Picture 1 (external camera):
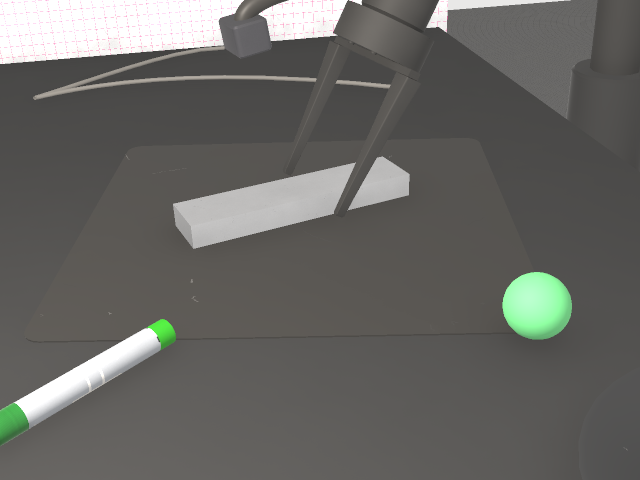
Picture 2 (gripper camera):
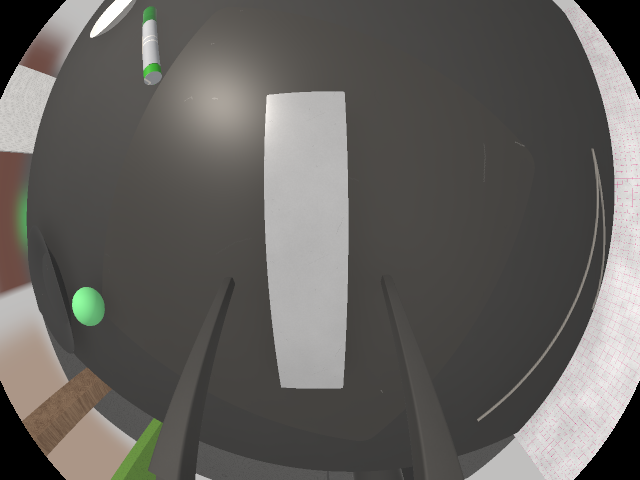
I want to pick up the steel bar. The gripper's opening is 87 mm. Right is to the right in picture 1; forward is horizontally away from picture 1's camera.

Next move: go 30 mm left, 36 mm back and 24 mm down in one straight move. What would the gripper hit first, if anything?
The table
